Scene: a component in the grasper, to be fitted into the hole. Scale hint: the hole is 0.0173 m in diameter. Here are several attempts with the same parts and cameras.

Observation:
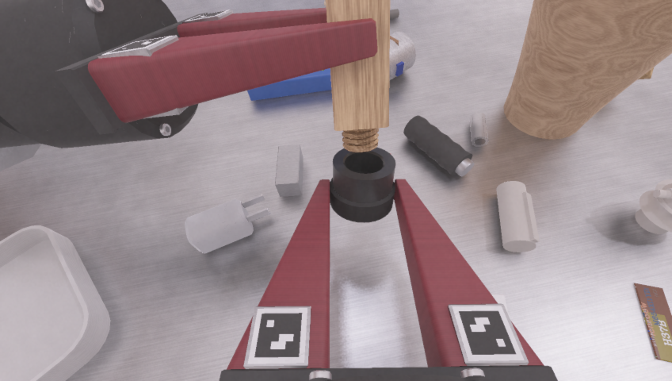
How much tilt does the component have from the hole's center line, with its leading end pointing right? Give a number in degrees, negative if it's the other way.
5

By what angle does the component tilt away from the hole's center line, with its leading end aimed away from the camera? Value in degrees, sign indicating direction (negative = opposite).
-7
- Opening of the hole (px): (364, 161)

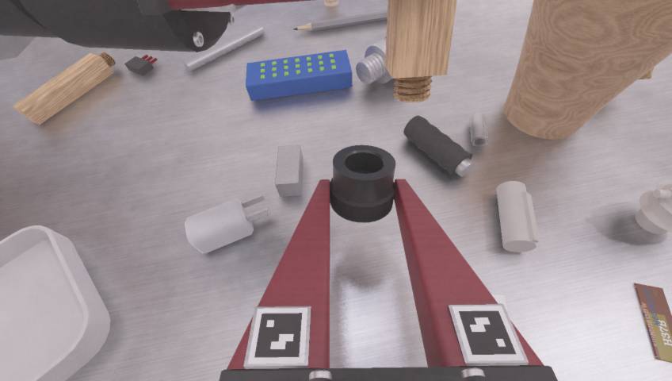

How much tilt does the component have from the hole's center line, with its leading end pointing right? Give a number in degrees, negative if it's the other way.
4

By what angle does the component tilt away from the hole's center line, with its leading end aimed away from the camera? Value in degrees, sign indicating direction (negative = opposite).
-3
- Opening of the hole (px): (364, 161)

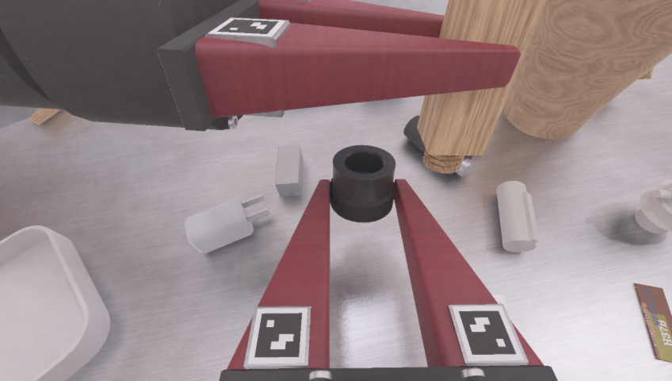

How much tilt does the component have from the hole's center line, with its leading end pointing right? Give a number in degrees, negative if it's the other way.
-2

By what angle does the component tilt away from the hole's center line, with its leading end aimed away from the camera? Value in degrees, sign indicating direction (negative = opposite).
2
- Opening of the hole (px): (364, 161)

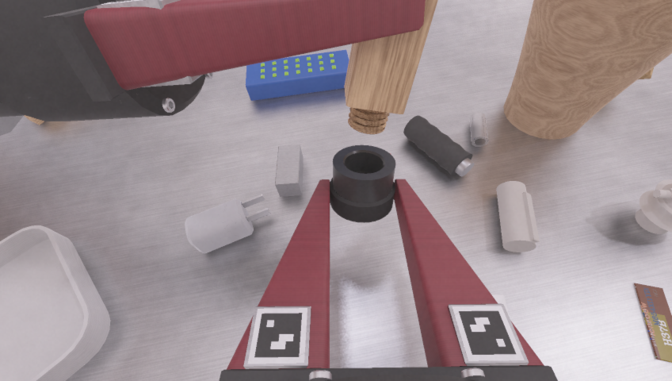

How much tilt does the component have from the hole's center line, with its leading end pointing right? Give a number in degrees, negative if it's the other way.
-9
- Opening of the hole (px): (364, 161)

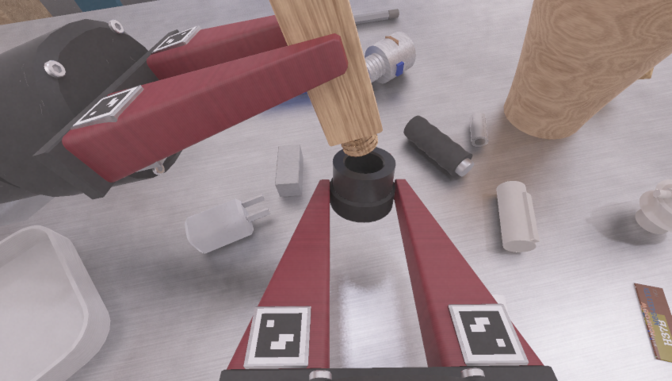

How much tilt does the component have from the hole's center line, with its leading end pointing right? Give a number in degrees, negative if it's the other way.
17

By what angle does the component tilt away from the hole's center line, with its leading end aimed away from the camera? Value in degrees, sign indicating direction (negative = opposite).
10
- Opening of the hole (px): (364, 161)

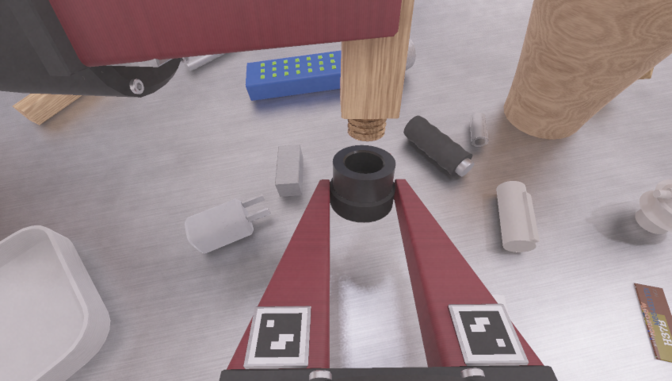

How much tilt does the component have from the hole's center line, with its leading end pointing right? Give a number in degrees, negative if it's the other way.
0

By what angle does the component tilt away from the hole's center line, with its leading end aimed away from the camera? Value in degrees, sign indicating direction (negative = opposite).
0
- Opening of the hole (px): (364, 161)

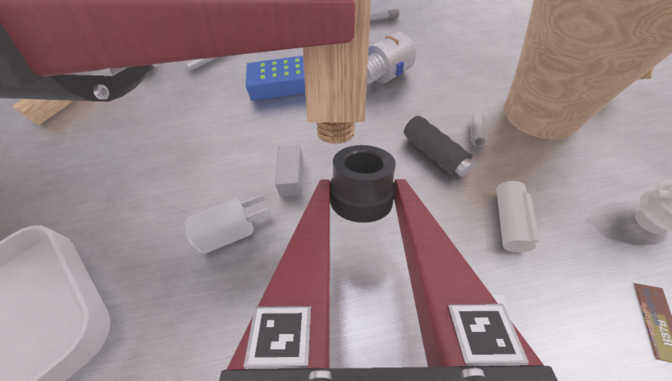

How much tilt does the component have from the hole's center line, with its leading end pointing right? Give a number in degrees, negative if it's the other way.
0

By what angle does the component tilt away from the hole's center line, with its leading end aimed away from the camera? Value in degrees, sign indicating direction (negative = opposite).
2
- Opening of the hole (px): (364, 161)

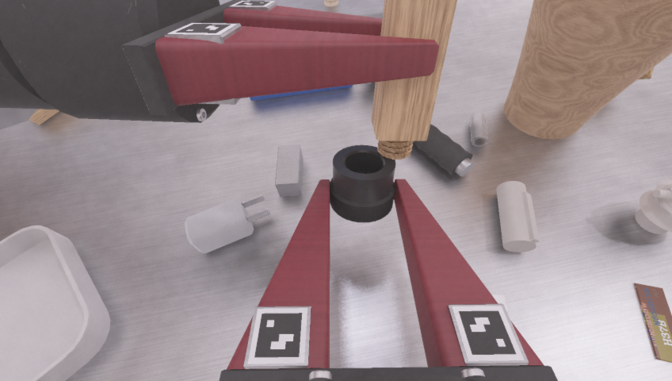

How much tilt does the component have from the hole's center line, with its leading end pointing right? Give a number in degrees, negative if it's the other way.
-1

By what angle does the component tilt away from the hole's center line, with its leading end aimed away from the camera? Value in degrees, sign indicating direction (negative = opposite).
-1
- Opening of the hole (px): (364, 161)
